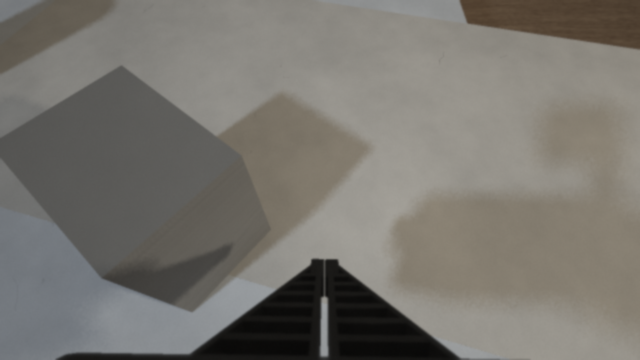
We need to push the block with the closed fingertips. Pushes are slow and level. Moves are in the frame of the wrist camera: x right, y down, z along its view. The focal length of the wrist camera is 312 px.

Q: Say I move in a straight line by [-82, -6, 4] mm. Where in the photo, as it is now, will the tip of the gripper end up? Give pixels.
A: [129, 251]

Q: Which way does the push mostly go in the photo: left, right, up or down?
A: left

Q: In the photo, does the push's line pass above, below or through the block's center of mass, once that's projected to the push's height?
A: Below it

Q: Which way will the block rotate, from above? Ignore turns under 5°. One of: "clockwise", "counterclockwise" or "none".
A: clockwise
